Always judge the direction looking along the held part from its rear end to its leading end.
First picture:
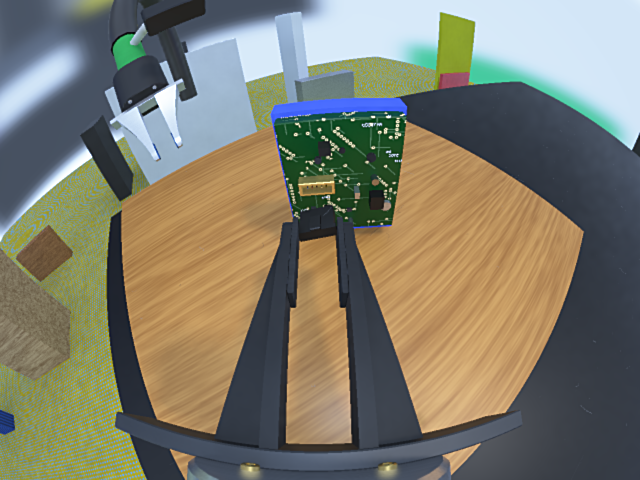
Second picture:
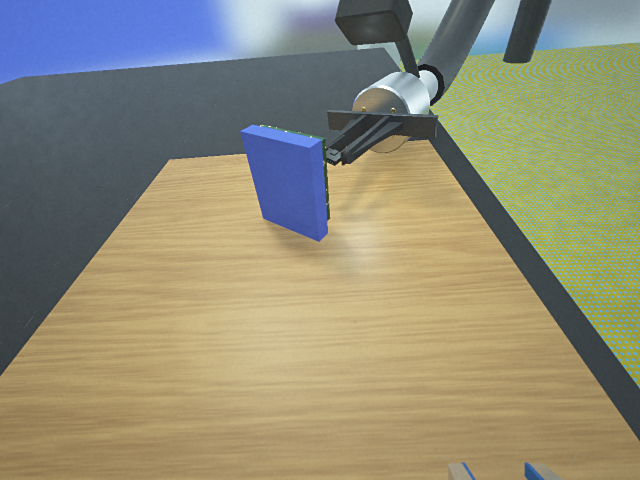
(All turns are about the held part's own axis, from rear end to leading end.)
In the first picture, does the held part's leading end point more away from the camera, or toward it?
away
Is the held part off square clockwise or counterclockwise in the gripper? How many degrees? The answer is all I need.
counterclockwise, 16.2 degrees
